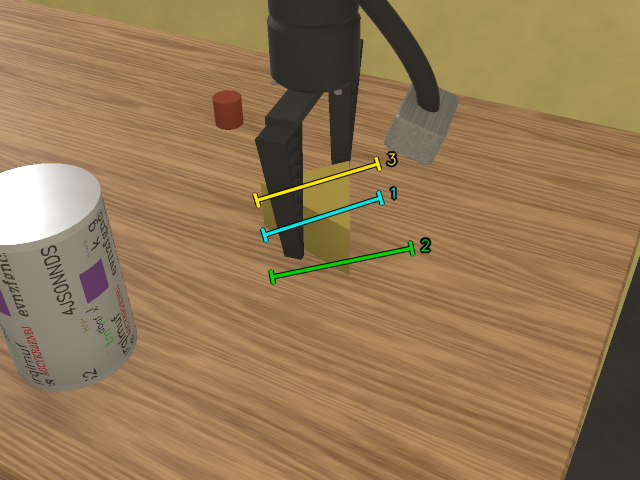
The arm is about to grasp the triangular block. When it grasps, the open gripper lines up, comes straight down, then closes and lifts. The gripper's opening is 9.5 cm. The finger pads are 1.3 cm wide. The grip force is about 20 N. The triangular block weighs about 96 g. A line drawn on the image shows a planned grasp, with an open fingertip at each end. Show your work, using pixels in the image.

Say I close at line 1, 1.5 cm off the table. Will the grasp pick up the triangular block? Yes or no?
Open fingertips: [264, 235] and [380, 197]
Way in: clear.
The fingers overlap it by 2.5 cm from their tips.
Width at the pads: 5.2 cm
Once gripped, the pads press on it about 25° from head-on.
Weight: about 96 g
Center of mass: [319, 212], 0.1 cm horizontally from the middle of where it's gripped
The pads can hold that.
Answer: Yes
